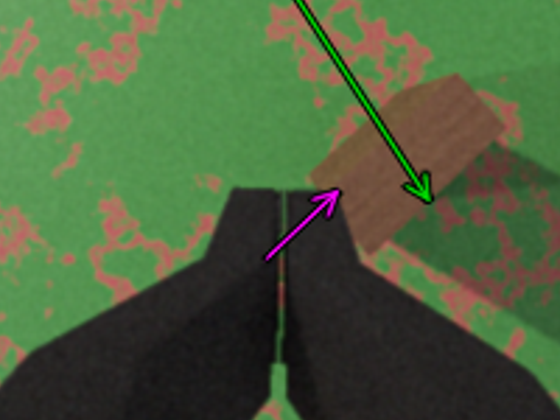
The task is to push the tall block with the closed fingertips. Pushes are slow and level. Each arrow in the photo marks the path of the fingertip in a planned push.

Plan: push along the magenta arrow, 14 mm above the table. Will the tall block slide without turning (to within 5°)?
Yes.
